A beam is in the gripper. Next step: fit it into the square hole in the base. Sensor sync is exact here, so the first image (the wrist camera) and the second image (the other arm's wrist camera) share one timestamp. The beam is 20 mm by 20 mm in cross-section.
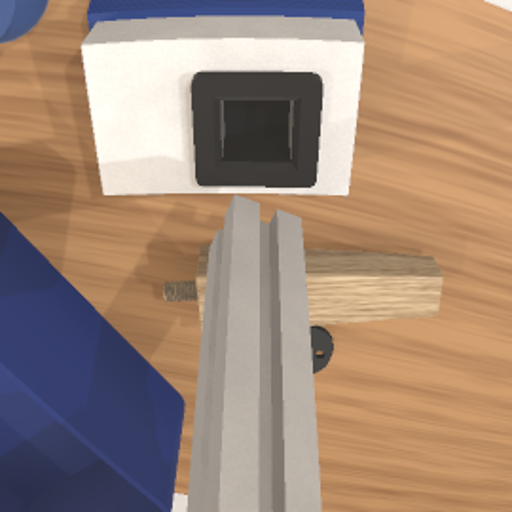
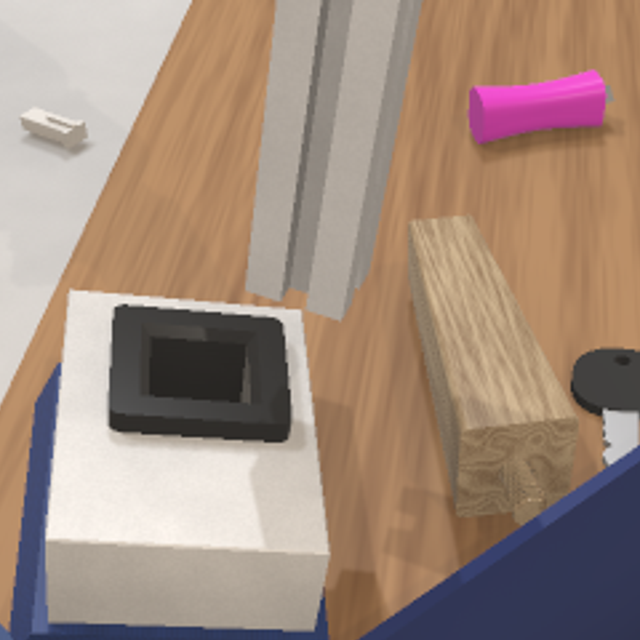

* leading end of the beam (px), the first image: (254, 232)
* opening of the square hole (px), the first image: (256, 134)
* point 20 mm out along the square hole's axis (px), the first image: (256, 168)
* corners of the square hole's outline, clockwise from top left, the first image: (220, 102), (293, 103), (291, 165), (221, 164)
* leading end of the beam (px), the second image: (308, 280)
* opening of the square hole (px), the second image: (200, 362)
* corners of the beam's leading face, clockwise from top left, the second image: (278, 242), (369, 271), (341, 321), (244, 290)
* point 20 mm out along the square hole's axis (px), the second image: (207, 280)
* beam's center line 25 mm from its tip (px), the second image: (326, 163)
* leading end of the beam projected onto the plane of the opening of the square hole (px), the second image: (294, 370)
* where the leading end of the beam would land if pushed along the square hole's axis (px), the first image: (254, 191)
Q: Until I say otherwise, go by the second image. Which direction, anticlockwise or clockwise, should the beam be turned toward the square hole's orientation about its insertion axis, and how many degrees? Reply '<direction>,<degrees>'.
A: anticlockwise,22
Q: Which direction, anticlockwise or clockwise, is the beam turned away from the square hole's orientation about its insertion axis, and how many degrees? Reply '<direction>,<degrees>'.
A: clockwise,22
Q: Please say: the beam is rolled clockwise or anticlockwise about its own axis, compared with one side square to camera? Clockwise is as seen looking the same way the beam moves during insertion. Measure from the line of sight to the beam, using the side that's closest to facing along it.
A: clockwise
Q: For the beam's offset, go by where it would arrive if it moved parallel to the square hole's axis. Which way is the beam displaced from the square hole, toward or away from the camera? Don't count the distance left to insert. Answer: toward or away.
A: away
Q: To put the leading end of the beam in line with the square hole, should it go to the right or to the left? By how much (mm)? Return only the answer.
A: 20.0 mm left
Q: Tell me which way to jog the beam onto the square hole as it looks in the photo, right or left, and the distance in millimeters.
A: Left, 20.0 millimeters
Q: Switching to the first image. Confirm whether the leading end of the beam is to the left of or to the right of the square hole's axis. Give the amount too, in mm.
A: 0.4 mm left
